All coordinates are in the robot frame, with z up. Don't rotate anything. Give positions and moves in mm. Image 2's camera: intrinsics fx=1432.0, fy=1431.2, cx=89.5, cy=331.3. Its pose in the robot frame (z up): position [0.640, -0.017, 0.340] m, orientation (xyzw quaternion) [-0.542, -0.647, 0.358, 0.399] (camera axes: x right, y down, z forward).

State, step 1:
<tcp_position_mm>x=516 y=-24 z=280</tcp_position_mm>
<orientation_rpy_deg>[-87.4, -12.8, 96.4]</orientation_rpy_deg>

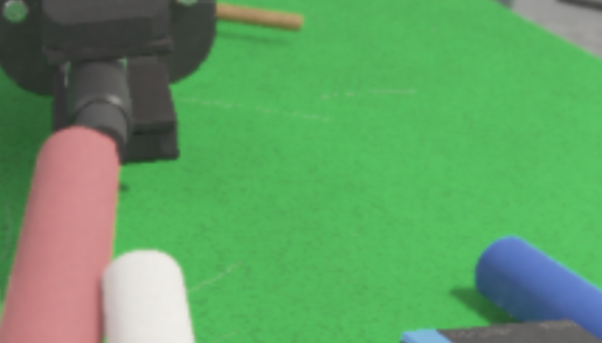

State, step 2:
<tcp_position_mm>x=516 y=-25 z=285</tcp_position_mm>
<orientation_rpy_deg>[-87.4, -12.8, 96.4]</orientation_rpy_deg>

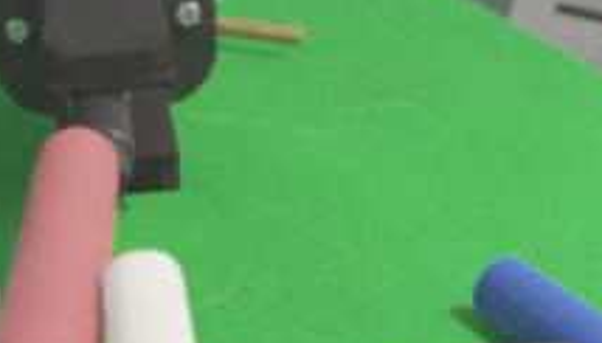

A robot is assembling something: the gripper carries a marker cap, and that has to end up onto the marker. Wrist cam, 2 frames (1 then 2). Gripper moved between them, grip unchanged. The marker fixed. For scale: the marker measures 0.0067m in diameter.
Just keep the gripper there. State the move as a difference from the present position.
x=0 y=0 z=0

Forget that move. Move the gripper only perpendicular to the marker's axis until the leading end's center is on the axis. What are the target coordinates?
x=515 y=-21 z=280

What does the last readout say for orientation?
[-87.4, -12.8, 96.4]
